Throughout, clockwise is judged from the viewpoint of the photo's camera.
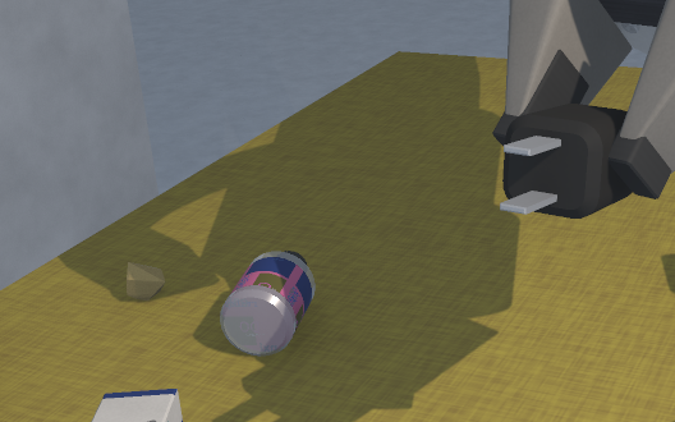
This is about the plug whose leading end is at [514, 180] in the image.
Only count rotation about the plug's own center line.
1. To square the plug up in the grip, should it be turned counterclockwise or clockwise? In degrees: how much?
0.0 deg
